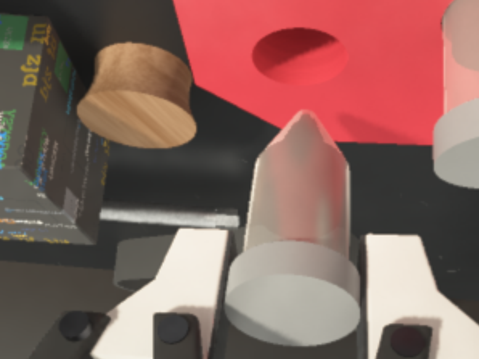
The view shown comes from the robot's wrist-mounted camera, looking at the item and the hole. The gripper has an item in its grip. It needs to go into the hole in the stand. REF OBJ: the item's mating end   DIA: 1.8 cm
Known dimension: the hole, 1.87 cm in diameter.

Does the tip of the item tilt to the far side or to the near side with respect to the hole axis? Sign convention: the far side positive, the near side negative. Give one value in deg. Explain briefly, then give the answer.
If it were straight, the item would be seen about 61° from end-on
It's seen about 39° from end-on
Its tail end leans 61 - 39 = 22° to the near side, so its tip points to the far side
Answer: 22
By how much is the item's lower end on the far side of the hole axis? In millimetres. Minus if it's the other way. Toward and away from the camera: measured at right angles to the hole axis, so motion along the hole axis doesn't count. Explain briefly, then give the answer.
Tip at (305, 118), hole at (299, 58)
Gap along the axis ≈ 7.6 mm
Pushed straight in, it lands at (307, 85)
Its miss has a component of 26.8 px to the far side
Scale that way ≈ 2.84 px/mm
Offset = 26.8 / 2.84 = 9.4 mm
Answer: 9.4
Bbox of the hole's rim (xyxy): [251, 27, 347, 85]
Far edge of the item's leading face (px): (305, 127)
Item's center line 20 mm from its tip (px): (300, 188)
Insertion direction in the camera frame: [0.06, -0.97, 0.24]
